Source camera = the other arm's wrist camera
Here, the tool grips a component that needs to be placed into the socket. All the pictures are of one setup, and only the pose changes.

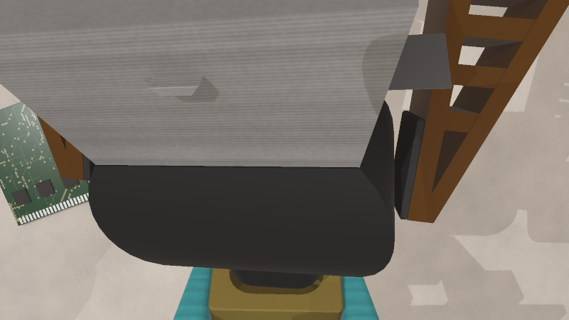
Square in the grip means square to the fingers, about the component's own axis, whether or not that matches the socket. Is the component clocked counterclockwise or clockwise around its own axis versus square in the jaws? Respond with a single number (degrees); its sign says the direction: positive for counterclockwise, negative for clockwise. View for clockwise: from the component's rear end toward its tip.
+0.1
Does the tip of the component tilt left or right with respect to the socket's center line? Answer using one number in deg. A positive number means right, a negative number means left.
+8.9
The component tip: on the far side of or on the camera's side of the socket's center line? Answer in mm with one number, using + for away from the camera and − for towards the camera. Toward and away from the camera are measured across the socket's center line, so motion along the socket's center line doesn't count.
0.0
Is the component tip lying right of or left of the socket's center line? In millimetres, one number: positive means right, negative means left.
+0.1
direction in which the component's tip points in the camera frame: [0.15, 0.61, 0.78]
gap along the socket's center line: 2.0 mm

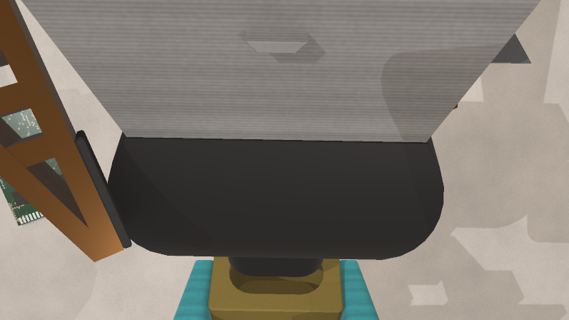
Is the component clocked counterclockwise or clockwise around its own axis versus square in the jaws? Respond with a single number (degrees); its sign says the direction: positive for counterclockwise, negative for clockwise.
-29.9
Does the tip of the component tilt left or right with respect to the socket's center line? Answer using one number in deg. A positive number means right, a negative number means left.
-0.3
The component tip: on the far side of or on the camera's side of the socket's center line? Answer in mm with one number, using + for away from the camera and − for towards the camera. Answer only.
+0.1
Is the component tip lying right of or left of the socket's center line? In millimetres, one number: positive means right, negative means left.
-0.2
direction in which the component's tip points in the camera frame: [-0.01, 0.61, 0.79]
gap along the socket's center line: 7.7 mm

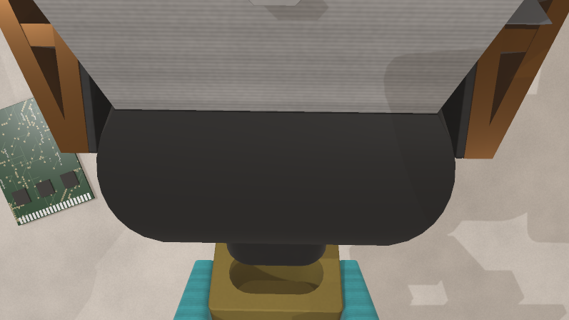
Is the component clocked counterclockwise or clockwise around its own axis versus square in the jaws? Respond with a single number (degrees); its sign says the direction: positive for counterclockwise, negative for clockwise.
0.0
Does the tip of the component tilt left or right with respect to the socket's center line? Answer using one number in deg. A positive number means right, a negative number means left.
0.0
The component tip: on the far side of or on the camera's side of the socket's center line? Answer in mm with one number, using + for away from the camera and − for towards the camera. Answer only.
0.0
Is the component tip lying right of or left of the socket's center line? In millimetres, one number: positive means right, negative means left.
0.0
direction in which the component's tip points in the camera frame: [0.00, 0.61, 0.80]
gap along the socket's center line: 13.5 mm
